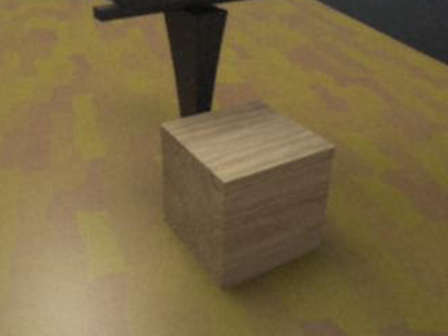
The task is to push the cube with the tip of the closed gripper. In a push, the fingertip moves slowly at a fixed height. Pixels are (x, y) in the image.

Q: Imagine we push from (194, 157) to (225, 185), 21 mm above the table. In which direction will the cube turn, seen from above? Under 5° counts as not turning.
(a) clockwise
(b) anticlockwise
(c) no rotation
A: c
